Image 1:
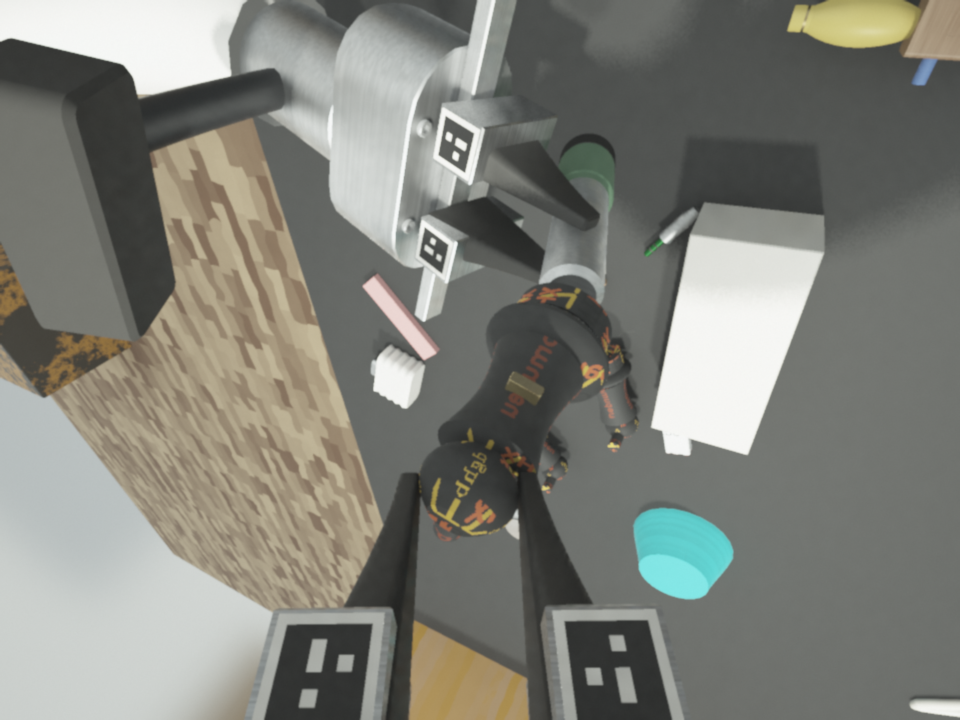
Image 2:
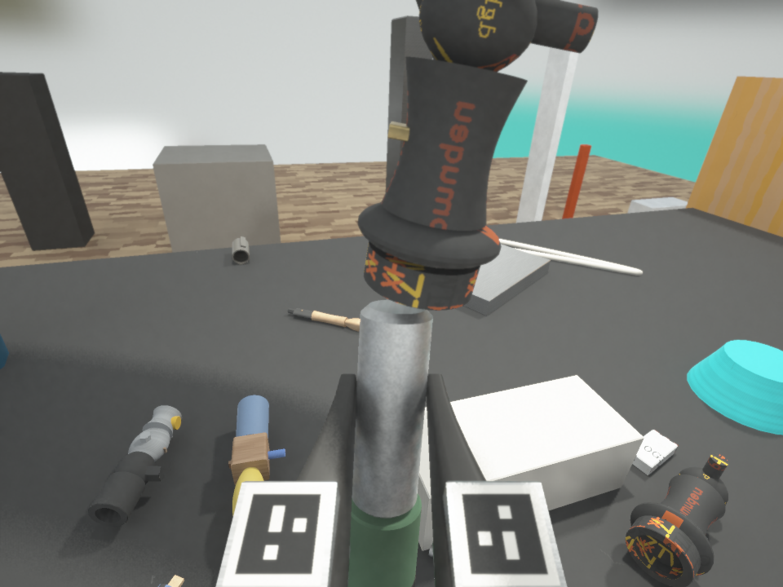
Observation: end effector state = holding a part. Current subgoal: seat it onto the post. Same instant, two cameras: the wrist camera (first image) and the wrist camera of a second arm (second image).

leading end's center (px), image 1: [563, 322]
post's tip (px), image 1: [570, 296]
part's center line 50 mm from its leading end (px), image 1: [482, 463]
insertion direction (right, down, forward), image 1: [0.20, -0.69, 0.69]
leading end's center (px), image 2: [417, 283]
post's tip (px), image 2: [397, 306]
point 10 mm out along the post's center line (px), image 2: [399, 267]
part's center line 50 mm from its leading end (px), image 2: [468, 60]
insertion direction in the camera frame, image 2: [-0.06, 0.98, 0.21]
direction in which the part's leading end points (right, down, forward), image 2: [-0.17, 0.88, 0.45]
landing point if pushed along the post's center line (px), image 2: [415, 307]
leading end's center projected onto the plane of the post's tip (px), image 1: [565, 308]

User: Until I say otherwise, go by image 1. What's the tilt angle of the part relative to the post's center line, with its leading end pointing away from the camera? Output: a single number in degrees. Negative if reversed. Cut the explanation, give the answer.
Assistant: -2.8

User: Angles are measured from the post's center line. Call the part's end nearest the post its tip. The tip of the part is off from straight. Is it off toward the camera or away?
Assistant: toward

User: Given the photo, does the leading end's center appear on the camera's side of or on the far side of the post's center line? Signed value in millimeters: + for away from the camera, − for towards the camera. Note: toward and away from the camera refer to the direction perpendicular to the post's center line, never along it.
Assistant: 5

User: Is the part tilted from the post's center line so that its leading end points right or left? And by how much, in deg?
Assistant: right, 15.7°

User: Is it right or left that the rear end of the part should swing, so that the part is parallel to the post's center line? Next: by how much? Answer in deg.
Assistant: right, 15.7°

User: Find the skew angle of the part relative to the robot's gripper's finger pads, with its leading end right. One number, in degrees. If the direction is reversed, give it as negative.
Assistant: 28.0

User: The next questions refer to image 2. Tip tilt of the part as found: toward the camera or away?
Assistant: As found, the tip is tilted 14.3° away from the camera.
